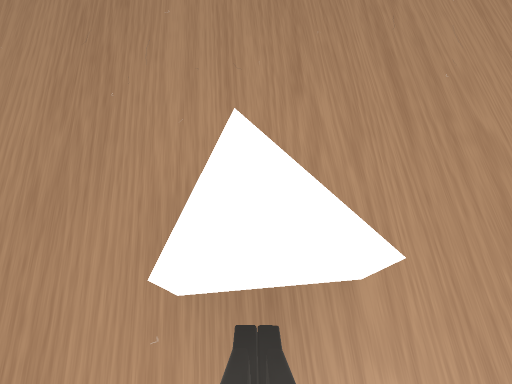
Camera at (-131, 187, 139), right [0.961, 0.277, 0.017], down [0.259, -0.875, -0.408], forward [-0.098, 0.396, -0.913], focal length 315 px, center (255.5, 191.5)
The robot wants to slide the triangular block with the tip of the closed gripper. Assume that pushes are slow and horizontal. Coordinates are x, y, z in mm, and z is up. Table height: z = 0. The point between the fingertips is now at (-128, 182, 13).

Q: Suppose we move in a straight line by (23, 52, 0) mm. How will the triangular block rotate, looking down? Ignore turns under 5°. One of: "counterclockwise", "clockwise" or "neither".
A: counterclockwise

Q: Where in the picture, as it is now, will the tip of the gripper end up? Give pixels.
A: (344, 231)

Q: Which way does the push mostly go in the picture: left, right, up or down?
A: up
